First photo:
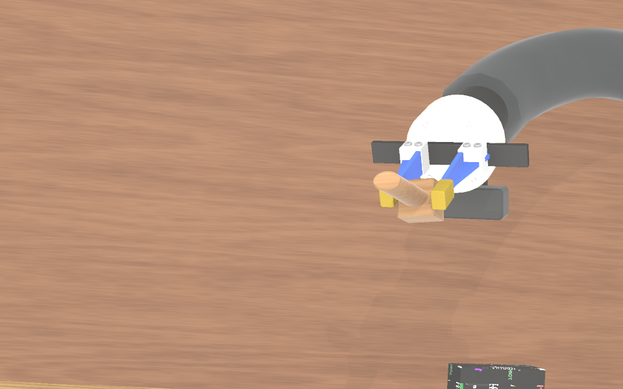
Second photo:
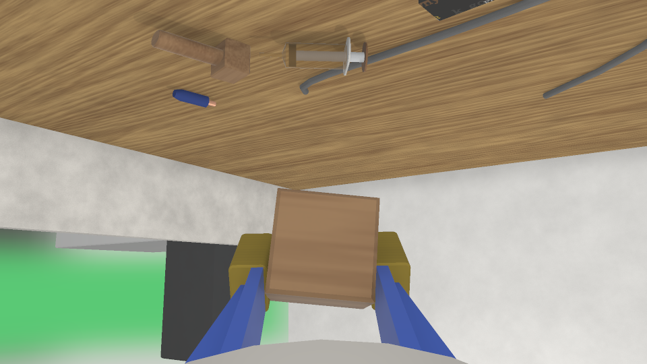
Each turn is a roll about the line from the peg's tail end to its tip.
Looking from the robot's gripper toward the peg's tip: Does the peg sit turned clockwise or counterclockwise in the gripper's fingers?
Clockwise
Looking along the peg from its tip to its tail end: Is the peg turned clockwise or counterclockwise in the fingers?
Counterclockwise
